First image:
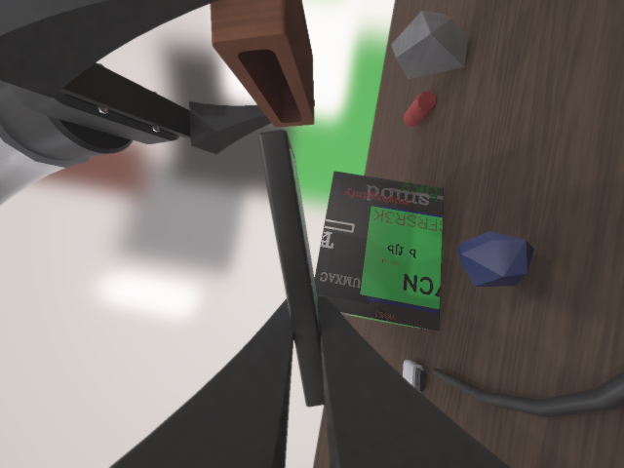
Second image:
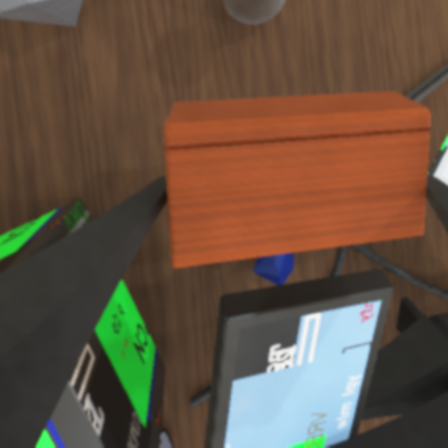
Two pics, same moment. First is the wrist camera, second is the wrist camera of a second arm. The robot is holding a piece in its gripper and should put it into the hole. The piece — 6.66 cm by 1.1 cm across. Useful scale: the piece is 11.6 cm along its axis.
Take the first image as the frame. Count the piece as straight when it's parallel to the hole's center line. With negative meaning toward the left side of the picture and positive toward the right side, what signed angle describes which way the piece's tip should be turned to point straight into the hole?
+8°
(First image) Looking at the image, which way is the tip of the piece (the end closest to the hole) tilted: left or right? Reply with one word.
left
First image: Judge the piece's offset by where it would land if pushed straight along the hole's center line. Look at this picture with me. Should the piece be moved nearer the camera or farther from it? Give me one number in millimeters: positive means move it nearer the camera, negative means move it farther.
-5.9 mm
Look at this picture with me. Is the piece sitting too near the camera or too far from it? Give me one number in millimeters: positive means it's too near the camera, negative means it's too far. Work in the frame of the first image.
+5.9 mm
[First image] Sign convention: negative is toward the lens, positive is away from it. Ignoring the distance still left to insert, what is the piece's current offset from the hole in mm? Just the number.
-5.9
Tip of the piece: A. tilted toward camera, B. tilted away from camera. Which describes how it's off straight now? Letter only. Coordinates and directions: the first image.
A
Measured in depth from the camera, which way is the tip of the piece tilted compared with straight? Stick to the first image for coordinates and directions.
Toward the camera
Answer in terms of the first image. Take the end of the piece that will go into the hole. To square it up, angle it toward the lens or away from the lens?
Away from the lens
